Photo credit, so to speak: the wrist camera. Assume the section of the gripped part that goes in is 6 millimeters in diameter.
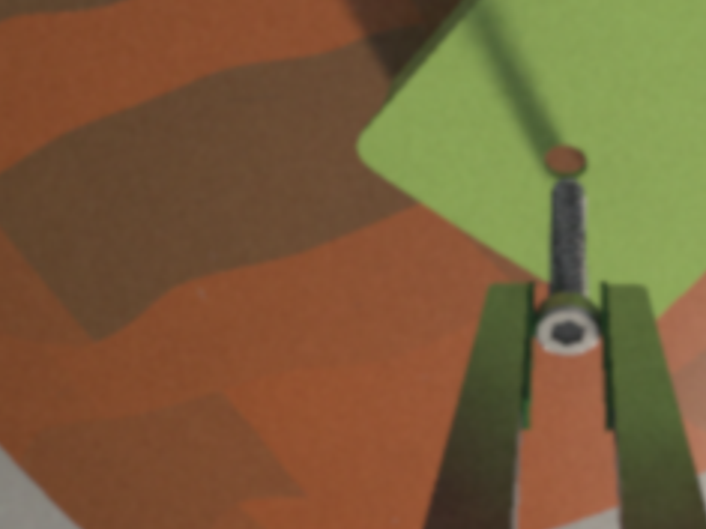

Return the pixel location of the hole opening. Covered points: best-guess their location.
(565, 163)
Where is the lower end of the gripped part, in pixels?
(568, 191)
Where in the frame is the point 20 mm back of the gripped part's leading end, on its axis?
(567, 254)
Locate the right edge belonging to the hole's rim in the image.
(588, 163)
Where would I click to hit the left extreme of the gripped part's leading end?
(551, 191)
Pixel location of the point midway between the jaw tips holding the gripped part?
(567, 296)
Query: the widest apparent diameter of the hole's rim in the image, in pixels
44
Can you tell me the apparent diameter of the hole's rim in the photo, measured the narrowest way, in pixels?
36
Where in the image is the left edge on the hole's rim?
(543, 162)
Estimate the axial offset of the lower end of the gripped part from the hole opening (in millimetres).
1.9
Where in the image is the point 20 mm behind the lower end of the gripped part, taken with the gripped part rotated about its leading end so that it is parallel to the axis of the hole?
(567, 254)
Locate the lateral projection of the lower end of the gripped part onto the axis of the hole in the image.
(565, 168)
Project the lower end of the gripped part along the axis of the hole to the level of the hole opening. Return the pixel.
(568, 186)
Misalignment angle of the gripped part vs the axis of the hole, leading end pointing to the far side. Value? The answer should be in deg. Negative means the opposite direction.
0.0
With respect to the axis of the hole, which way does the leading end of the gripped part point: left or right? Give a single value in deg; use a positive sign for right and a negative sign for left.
0.0
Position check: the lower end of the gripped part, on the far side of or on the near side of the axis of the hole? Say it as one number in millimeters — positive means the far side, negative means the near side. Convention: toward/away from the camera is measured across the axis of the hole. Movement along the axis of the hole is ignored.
4.8
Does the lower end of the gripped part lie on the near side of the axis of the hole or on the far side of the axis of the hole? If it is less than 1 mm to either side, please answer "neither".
Far side
